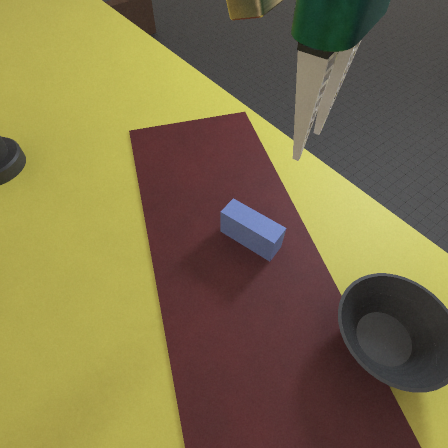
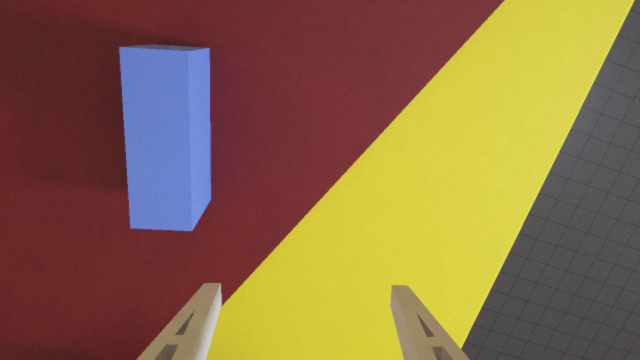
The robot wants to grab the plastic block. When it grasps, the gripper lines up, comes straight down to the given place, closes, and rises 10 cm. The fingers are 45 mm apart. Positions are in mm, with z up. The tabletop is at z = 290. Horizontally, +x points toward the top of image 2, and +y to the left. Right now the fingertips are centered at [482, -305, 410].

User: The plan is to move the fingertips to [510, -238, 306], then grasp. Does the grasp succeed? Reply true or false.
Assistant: true
